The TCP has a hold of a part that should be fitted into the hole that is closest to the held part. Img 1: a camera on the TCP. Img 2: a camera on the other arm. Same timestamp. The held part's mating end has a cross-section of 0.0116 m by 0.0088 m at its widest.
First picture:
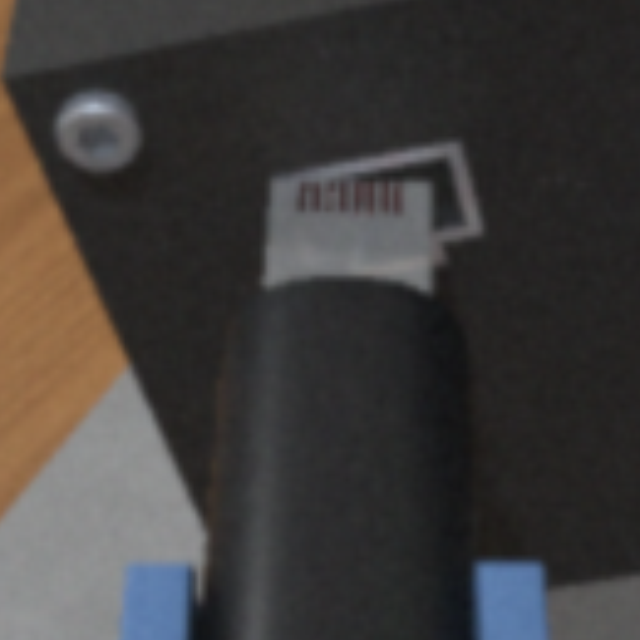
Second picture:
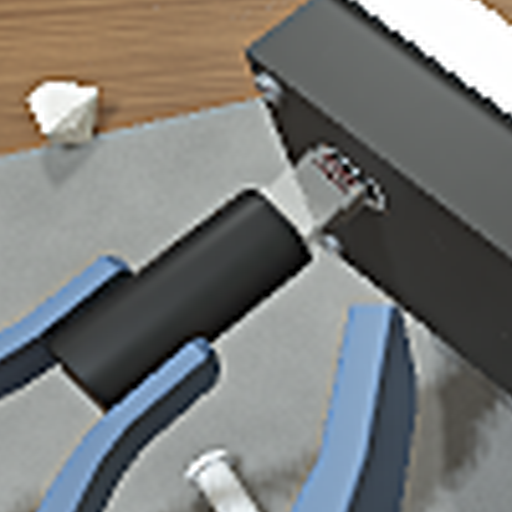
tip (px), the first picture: (350, 214)
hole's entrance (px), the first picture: (379, 205)
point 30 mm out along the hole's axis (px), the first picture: (385, 505)
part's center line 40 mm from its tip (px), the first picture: (337, 623)
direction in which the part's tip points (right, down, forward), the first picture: [0.01, -0.72, 0.69]
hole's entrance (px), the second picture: (355, 178)
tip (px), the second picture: (345, 173)
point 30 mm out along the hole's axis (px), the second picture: (224, 289)
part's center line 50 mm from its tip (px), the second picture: (113, 355)
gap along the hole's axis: 0.4 mm
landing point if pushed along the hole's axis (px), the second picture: (346, 172)
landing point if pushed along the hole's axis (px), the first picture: (350, 210)
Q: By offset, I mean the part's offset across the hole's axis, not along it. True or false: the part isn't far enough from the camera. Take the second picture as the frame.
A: False
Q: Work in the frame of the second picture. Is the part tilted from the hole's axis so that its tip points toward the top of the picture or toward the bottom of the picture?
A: down
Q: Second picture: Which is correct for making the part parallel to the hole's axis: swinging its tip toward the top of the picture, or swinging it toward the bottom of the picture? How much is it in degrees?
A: up, 2 degrees
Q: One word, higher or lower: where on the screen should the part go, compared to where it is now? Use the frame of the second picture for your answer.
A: lower
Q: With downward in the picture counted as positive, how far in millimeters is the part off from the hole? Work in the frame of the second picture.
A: -1.9 mm
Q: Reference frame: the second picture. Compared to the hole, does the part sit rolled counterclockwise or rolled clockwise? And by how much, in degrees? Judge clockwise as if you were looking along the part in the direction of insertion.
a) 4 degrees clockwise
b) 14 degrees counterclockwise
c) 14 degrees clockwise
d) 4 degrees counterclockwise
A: c
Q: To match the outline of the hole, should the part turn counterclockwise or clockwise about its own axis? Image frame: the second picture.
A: counterclockwise
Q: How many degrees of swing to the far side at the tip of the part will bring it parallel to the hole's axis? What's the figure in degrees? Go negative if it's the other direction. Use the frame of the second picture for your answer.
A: -1
